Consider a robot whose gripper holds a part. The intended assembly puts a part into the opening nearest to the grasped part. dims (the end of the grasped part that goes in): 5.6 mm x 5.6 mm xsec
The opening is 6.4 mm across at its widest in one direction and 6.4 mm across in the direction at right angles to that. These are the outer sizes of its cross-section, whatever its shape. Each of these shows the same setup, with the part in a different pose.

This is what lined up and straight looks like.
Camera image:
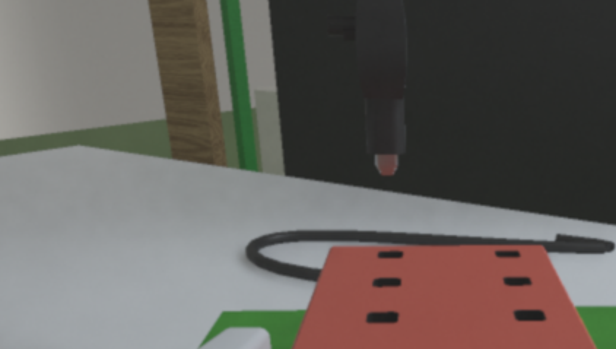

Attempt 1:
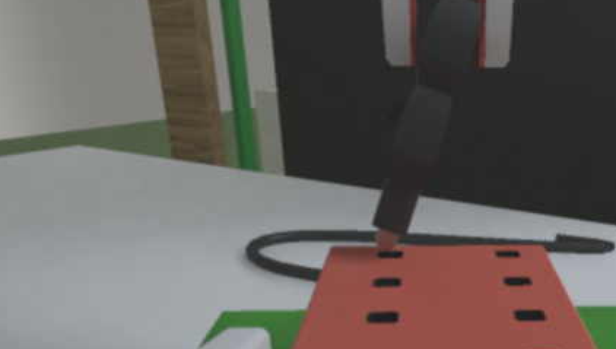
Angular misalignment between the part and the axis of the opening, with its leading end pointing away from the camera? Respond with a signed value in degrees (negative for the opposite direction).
-6
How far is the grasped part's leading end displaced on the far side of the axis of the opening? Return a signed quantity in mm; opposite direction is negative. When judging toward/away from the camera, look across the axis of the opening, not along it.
-1.2
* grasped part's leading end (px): (382, 249)
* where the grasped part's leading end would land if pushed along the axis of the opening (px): (383, 256)
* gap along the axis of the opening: 1.9 mm

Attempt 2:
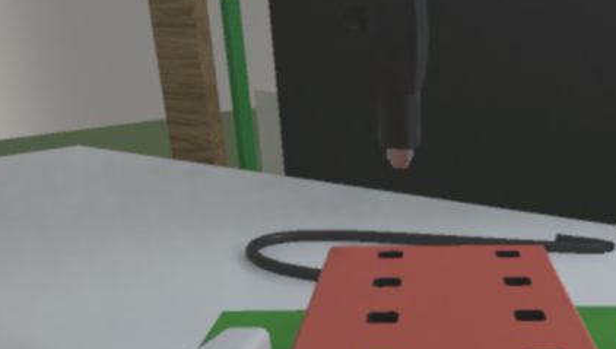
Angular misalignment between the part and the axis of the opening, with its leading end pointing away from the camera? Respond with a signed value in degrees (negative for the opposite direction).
5
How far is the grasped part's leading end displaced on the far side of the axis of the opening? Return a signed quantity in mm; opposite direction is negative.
-1.2
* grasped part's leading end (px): (400, 166)
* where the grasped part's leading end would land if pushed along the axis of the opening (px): (403, 255)
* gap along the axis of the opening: 23.1 mm

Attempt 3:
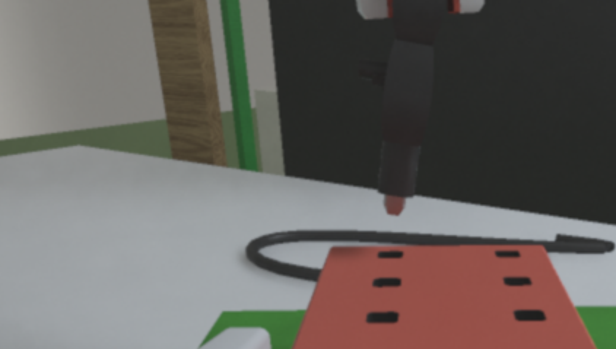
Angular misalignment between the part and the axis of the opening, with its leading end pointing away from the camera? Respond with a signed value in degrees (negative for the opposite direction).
-2
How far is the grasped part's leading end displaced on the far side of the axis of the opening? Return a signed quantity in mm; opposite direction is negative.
1.1
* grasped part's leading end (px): (393, 214)
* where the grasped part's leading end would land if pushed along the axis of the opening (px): (394, 253)
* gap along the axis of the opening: 10.5 mm

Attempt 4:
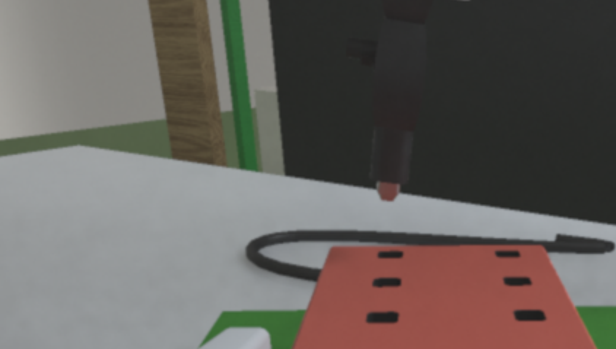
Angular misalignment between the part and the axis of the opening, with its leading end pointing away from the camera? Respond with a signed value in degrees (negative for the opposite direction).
3
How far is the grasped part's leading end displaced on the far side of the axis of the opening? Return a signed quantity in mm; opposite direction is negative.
-4.3
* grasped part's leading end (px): (387, 199)
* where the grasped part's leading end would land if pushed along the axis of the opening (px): (389, 259)
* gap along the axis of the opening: 15.6 mm

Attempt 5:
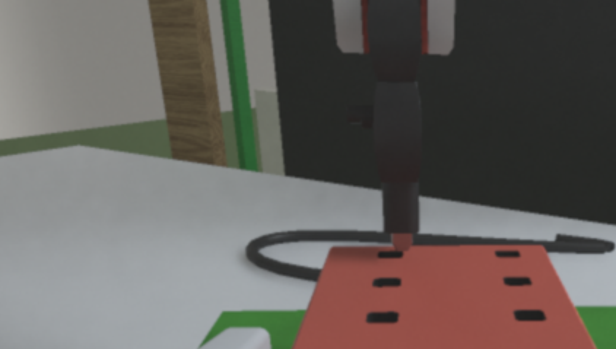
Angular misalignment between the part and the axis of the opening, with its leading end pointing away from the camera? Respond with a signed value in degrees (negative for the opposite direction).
-2
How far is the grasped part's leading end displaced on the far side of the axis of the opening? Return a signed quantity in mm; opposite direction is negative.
-1.2
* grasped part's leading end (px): (402, 249)
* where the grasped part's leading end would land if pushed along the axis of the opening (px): (402, 255)
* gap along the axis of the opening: 1.6 mm
